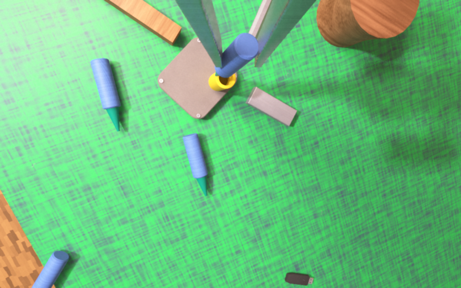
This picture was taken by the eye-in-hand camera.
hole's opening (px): (226, 78)
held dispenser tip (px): (216, 75)
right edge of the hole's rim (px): (233, 78)
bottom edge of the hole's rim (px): (226, 85)
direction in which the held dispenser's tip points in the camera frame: [-0.32, 0.02, 0.95]
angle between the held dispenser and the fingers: 19°
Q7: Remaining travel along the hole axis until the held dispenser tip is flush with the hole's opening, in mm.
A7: Can't tell exactly from nearly end-on: roughly 0 to 15 mm. A look from the side would settle it.
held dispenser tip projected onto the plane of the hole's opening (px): (215, 75)
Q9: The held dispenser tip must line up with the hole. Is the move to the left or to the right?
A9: right
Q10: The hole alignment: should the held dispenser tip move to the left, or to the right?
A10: right
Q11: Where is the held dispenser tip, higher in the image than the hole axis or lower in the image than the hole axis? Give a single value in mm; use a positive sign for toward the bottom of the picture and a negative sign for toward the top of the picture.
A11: -1.8
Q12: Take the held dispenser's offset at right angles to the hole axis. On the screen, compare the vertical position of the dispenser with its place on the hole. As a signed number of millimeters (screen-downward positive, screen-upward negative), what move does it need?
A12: +1.8 mm
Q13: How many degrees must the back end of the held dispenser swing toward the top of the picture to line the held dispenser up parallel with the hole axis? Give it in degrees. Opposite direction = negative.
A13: -9
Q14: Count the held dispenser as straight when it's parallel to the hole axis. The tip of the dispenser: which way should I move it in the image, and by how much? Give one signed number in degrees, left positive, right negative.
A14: -7°
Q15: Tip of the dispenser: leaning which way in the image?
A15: Left
